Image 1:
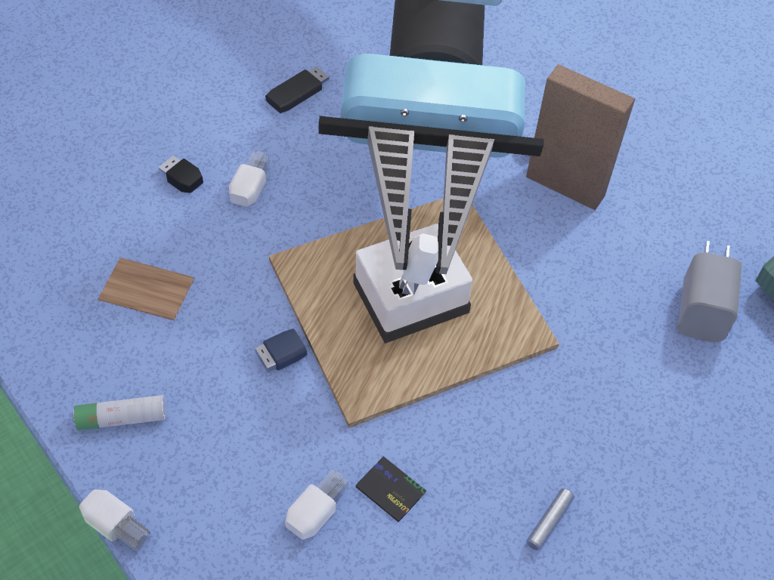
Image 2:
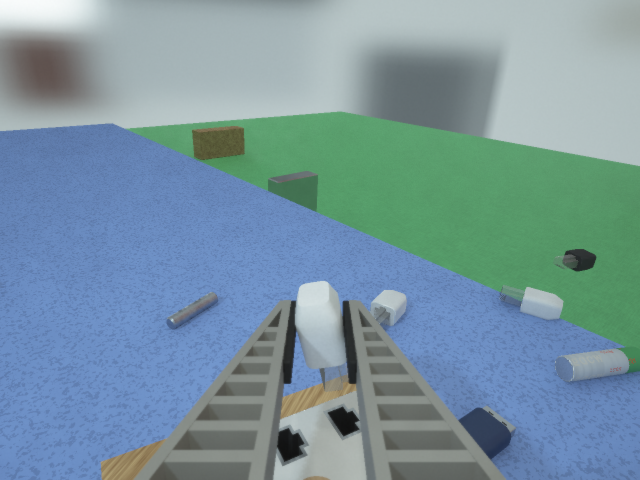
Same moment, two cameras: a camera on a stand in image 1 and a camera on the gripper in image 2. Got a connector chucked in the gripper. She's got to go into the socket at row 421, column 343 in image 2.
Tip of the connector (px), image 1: (408, 287)
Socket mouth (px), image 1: (401, 288)
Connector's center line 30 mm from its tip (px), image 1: (423, 254)
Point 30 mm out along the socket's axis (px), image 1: (403, 258)
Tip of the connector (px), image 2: (333, 378)
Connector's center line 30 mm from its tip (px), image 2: (319, 316)
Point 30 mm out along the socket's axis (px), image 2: (348, 356)
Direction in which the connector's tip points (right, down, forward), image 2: [0.18, 0.86, 0.47]
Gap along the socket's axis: 12.8 mm
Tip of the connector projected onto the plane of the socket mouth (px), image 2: (331, 404)
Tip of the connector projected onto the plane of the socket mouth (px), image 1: (407, 299)

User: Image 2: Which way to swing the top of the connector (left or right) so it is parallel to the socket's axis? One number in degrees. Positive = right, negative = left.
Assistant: +12

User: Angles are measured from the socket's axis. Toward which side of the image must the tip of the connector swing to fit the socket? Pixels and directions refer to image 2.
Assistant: Left

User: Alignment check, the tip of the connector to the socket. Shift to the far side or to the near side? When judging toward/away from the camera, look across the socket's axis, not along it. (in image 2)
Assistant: Near side

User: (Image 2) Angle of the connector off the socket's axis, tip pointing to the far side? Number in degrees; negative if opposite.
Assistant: +6

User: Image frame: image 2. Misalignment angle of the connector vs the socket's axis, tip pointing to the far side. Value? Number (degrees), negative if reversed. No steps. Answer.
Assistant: +6

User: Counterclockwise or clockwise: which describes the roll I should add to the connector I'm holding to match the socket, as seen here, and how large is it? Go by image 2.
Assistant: Counterclockwise, 28°.

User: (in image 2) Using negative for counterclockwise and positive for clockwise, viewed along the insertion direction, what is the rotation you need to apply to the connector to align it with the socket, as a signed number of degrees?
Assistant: -28°

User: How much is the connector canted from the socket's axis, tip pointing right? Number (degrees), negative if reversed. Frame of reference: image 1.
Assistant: -13

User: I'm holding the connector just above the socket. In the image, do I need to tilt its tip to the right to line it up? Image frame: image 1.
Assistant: Yes

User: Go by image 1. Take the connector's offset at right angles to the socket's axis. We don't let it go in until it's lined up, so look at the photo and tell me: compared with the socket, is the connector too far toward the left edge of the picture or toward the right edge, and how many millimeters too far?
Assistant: Toward the right edge, 4.0 mm

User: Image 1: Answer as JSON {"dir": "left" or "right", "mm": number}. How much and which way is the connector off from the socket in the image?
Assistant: {"dir": "right", "mm": 4.0}

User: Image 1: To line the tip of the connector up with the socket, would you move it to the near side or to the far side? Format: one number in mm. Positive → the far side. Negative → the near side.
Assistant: +7.6

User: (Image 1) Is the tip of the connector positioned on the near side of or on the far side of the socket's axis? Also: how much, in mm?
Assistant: Near side, 7.6 mm
